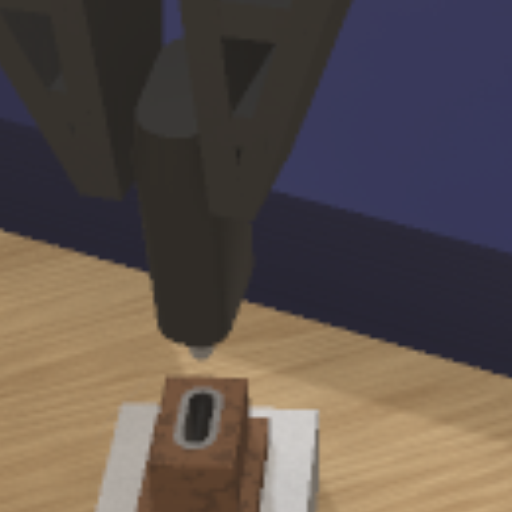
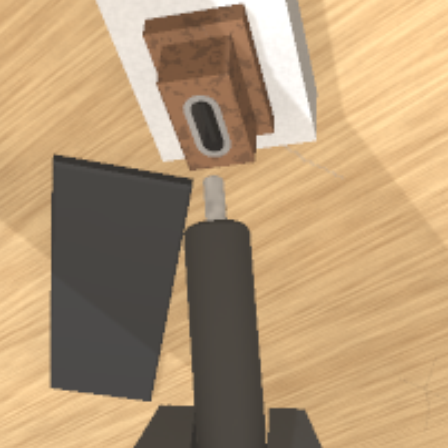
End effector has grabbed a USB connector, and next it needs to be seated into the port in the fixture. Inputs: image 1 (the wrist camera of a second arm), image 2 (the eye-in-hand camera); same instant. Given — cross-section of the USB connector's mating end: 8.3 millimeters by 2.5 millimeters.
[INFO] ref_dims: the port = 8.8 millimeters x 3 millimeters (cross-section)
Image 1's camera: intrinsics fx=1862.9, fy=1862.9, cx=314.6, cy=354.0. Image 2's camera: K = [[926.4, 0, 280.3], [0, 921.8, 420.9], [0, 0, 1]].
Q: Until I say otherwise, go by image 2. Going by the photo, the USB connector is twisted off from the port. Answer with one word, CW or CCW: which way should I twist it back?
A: CCW

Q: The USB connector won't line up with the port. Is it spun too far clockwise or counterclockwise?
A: It's spun 12° too far clockwise.

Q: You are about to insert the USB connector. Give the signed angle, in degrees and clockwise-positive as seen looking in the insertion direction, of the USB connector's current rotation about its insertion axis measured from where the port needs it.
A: +12°

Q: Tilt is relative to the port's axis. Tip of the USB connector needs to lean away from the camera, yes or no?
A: Yes

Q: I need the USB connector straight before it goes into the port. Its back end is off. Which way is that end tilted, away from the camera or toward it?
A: Away from the camera.

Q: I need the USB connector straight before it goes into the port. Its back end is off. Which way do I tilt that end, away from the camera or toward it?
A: Toward the camera.

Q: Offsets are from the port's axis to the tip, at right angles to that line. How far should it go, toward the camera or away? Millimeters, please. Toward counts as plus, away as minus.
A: -1.1 mm

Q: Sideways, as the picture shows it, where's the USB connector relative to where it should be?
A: Too far right

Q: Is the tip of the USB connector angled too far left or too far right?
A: Too far left

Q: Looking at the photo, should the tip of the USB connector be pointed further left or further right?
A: It should be pointed further right.

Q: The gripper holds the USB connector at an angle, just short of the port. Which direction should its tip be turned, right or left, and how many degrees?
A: Right, 8 degrees
